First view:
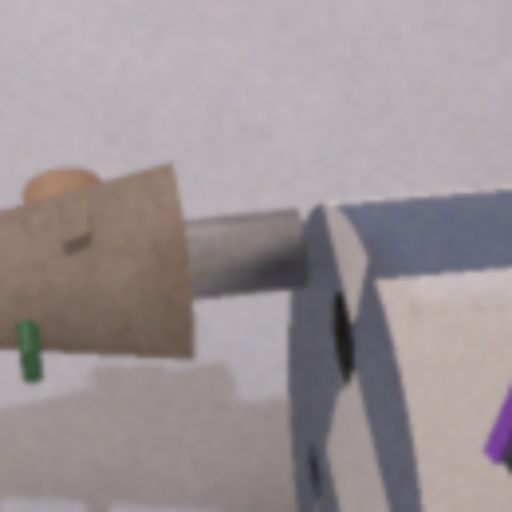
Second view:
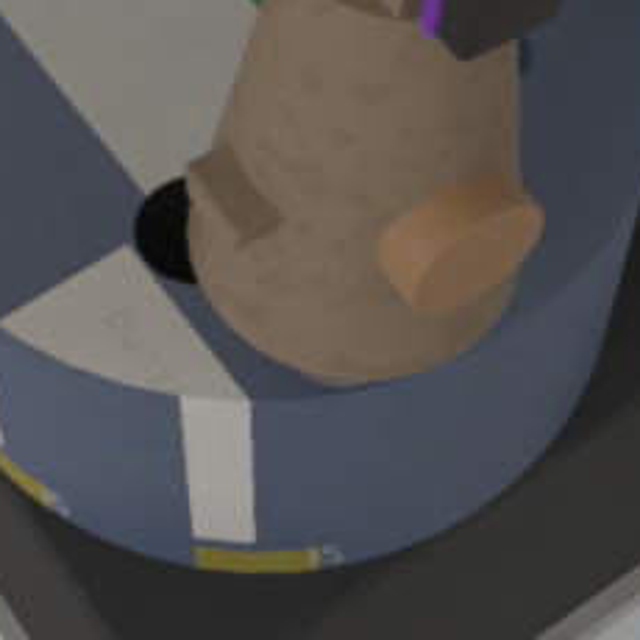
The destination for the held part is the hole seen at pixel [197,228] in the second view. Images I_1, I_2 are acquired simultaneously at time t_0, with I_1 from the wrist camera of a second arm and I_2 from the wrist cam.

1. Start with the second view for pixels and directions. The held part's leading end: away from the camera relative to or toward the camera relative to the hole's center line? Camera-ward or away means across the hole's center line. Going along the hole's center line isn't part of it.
Toward
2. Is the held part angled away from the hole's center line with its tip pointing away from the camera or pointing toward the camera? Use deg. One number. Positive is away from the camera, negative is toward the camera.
-1
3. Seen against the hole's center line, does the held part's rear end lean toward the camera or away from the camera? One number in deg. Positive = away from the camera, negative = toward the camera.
1
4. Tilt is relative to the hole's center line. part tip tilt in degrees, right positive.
-4
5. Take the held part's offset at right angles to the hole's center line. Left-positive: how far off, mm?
-13.3 mm
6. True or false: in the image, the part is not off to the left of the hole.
True
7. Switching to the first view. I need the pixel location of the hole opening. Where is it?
(343, 337)
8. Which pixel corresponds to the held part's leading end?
(301, 247)
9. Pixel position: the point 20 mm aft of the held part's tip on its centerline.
(164, 263)
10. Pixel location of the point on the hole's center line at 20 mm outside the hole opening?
(200, 349)
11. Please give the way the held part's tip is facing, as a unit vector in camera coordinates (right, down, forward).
[0.99, -0.11, -0.05]
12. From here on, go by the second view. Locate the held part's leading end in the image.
(337, 333)
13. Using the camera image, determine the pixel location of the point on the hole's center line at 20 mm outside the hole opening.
(189, 114)
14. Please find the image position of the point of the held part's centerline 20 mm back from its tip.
(356, 217)
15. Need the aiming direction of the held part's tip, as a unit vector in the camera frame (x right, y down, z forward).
[0.00, 0.59, 0.81]
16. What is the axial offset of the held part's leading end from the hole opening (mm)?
2.0
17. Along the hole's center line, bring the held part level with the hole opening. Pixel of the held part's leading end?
(336, 343)
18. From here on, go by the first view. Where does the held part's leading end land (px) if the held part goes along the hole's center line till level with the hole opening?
(315, 246)
